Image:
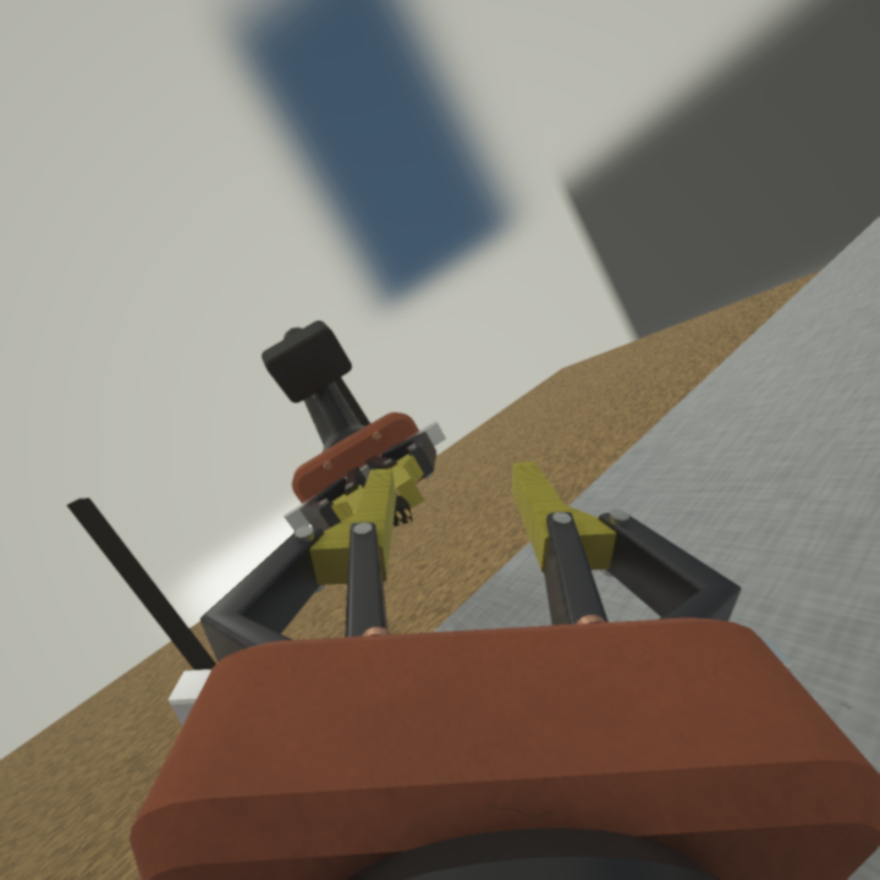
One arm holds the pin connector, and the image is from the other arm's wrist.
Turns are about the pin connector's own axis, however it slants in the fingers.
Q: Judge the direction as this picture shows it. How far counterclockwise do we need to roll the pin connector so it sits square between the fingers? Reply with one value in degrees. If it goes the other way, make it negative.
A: 18
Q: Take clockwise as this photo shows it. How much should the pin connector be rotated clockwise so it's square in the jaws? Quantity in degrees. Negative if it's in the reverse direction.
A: -18
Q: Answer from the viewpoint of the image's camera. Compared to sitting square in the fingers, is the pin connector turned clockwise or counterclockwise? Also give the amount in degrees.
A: 18° clockwise
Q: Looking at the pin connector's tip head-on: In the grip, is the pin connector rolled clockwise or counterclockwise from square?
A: clockwise
